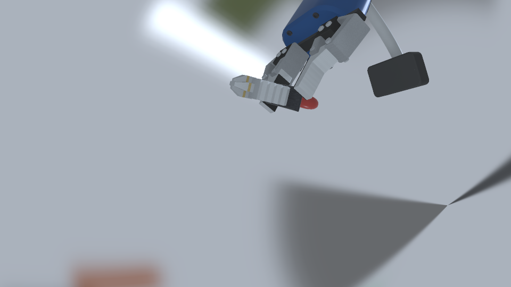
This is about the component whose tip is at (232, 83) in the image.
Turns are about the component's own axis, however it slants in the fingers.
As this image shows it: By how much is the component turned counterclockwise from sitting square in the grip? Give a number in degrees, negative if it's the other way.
-22
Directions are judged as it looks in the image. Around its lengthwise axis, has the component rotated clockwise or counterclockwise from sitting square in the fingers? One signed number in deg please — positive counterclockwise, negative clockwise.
-22
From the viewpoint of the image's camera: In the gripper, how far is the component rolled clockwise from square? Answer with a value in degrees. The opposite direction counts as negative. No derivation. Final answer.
22
